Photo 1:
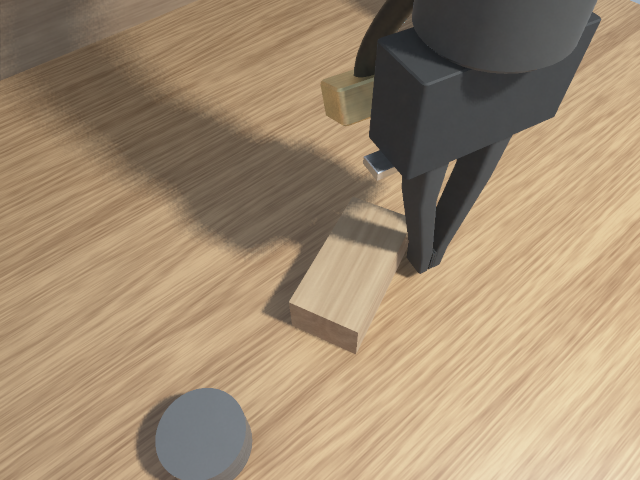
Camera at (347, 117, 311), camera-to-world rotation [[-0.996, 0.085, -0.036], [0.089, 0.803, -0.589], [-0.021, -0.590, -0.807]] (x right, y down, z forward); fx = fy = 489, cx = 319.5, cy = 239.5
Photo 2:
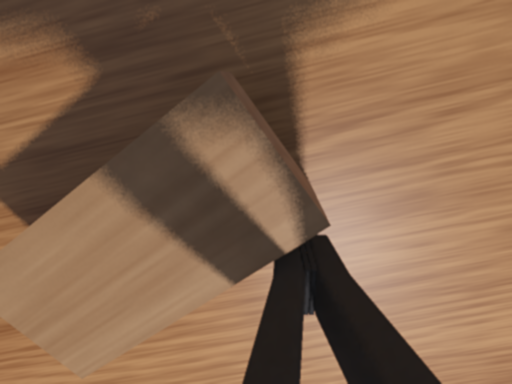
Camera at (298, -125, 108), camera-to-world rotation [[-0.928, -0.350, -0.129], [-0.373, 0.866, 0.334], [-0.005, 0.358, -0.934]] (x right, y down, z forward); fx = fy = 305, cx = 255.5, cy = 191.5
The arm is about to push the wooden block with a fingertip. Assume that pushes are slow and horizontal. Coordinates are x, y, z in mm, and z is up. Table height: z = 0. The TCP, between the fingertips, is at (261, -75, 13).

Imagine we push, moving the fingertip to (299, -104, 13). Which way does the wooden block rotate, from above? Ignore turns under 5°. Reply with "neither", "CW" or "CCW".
CCW

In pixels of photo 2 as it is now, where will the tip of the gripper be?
(229, 142)

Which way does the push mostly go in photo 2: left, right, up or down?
up

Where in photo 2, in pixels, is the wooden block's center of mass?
(155, 228)

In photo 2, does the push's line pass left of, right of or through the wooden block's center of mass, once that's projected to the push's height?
Right of it

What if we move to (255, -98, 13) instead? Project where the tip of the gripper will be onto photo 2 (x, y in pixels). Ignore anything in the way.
(344, 205)
